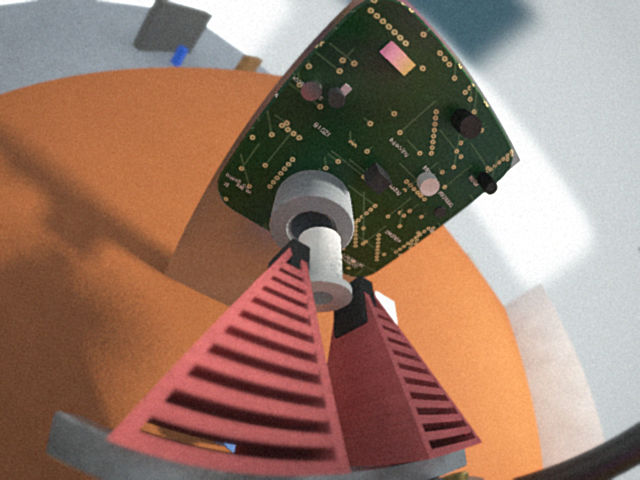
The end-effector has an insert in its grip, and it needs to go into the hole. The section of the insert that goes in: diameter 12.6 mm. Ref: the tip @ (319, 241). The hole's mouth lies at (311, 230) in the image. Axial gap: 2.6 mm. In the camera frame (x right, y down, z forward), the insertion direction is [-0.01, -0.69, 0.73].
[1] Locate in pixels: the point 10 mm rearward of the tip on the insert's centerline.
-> (319, 269)
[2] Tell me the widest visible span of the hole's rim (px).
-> 42
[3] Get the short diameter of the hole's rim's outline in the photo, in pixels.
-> 32
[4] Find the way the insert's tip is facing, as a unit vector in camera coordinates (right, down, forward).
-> [-0.01, -0.76, 0.65]
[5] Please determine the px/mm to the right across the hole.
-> 3.3
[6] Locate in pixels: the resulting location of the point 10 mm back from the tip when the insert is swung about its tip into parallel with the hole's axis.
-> (319, 266)
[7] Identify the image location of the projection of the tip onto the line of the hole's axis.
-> (311, 236)
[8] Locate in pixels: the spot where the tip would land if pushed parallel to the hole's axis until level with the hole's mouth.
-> (319, 235)
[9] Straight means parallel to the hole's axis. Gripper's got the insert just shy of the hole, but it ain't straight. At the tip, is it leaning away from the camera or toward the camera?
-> Toward
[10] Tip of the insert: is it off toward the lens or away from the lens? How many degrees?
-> Toward the lens, 6.4°
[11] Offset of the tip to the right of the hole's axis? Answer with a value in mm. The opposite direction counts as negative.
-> +3
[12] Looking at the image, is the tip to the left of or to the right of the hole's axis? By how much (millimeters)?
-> 3 mm right
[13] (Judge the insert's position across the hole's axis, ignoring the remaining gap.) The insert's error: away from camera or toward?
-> Away from the camera.
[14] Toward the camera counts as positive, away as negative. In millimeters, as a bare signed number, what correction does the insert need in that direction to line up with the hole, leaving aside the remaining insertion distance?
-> 2
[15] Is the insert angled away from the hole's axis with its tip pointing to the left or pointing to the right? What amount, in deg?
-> 0.5° left
